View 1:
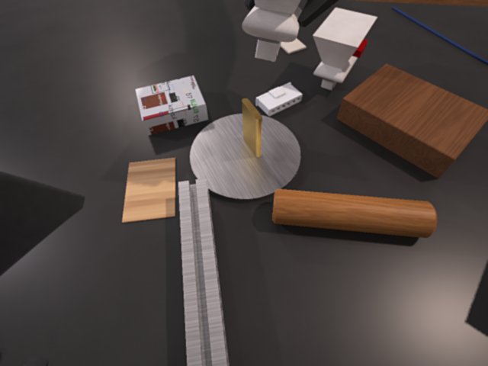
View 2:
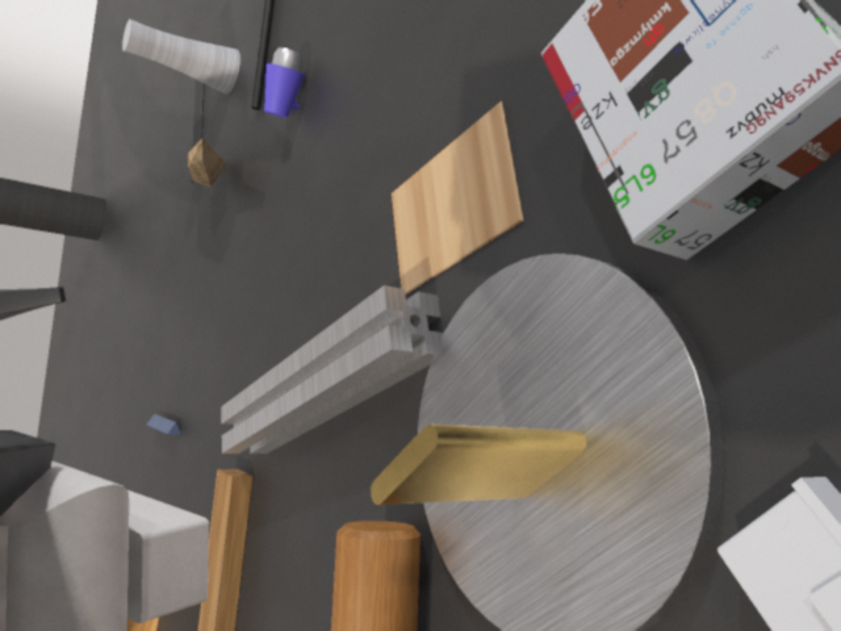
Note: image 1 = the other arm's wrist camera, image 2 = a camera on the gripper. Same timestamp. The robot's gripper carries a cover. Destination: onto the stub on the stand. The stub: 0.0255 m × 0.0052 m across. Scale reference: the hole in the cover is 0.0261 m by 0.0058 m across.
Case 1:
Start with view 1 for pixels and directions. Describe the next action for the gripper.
Tilt the cover's rear end 8.5° to the left and 12.3° toward the viewer, pivoting on its leading end. Turn it 39.9° anticlockwise, as seen from its rear end. Move the cover 10.4 mm to the left and 1.1 mm away from the viewer. Then slide it straight on.
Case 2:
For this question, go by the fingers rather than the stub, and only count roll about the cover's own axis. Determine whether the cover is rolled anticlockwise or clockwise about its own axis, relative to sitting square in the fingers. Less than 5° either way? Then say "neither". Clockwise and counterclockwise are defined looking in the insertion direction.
anticlockwise
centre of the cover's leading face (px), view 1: (268,50)
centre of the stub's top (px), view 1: (251,108)
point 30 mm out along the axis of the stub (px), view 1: (251,73)
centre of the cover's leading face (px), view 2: (151,535)
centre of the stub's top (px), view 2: (402,466)
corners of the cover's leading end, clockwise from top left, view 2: (104,481), (210,518), (208,602), (103,549)
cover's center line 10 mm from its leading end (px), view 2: (85,551)
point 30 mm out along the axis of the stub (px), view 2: (259,466)
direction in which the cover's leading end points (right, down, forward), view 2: [0.65, 0.02, 0.76]
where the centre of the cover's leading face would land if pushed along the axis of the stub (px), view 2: (399,520)
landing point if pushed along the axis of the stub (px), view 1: (266,109)
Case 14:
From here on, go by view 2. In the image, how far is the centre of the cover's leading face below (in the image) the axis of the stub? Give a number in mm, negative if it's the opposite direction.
10.3
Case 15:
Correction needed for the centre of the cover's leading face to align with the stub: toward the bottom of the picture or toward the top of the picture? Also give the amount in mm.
10.3 mm up
